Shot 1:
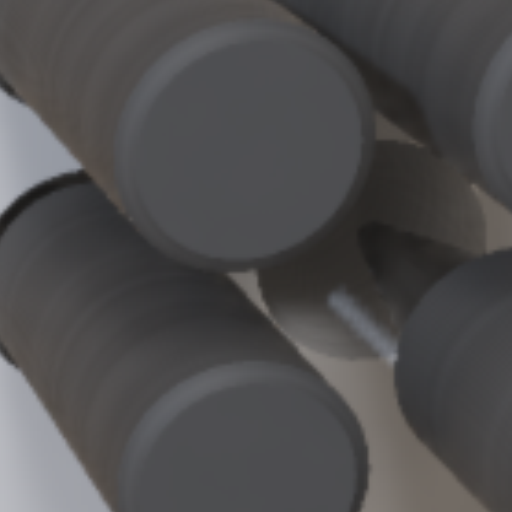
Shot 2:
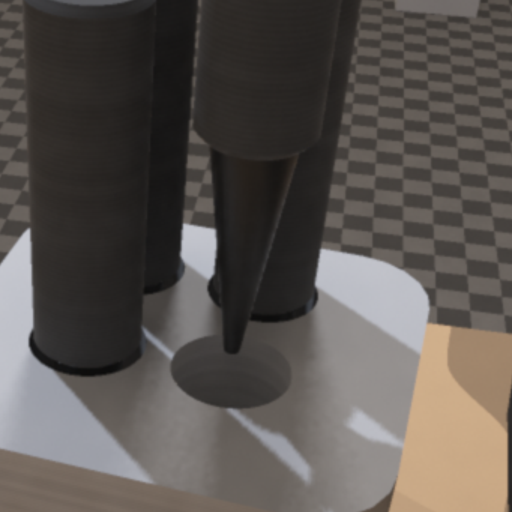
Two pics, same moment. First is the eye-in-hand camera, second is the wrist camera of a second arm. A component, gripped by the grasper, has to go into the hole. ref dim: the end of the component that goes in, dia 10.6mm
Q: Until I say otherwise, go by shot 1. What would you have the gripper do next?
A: It's lined up and straight, so push it straight in.
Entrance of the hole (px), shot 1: (370,251)
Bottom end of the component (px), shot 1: (372,236)
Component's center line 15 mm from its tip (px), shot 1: (437,293)
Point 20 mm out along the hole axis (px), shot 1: (457,329)
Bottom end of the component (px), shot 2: (231,349)
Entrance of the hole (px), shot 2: (231,370)
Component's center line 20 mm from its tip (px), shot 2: (247,212)
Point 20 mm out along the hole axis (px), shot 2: (246,234)
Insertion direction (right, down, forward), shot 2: [-0.03, 0.76, 0.65]
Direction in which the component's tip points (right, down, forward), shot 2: [-0.03, 0.76, 0.65]
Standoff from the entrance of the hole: 2.0 mm
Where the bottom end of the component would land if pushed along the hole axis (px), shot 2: (230,362)
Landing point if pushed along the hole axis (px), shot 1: (364,229)
